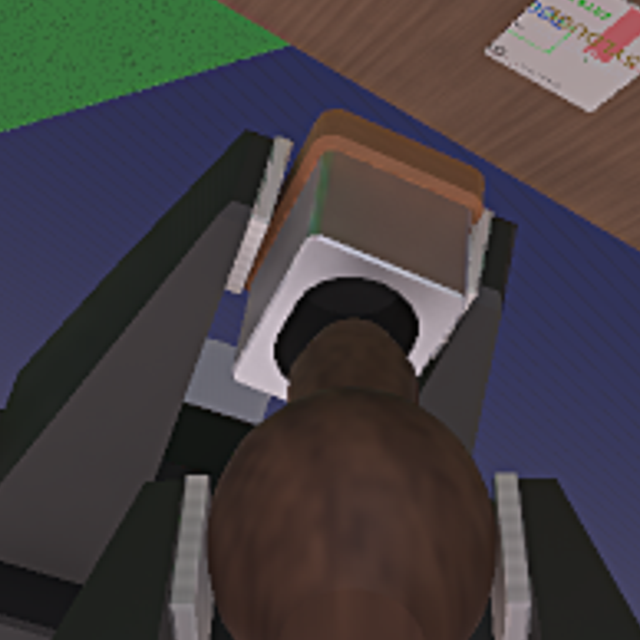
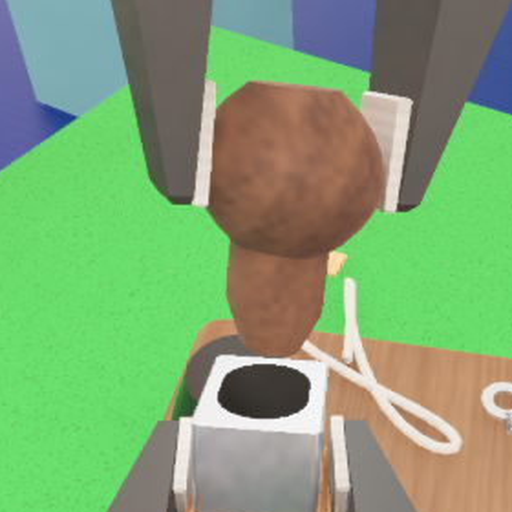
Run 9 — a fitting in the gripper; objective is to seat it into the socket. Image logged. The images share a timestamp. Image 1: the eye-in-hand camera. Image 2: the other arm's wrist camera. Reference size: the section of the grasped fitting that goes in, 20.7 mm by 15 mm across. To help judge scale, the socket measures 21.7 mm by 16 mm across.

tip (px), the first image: (353, 361)
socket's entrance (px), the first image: (345, 341)
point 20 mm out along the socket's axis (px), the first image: (328, 457)
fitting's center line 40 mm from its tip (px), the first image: (351, 623)
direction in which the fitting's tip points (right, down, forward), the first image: [-0.02, -0.63, 0.77]
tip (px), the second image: (268, 343)
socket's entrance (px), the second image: (264, 389)
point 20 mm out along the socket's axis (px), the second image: (267, 281)
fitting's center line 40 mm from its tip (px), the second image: (292, 108)
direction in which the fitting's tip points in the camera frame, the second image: [-0.10, 0.94, 0.34]
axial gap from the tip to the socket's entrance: 7 mm
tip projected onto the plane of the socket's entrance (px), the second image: (267, 380)
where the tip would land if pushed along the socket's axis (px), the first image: (359, 321)

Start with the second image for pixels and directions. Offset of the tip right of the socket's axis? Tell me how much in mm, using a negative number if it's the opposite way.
1

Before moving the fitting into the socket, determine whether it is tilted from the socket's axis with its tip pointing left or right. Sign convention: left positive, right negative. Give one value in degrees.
3.9

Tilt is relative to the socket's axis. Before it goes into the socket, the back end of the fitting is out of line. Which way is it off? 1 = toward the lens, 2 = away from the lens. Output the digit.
2

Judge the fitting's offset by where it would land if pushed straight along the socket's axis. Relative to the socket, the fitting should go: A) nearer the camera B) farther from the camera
A

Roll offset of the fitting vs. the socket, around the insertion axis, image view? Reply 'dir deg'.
ccw 24.9

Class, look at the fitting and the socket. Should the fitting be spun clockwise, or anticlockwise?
clockwise

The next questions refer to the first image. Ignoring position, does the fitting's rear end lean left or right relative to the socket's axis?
right

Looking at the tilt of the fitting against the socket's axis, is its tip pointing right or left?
left
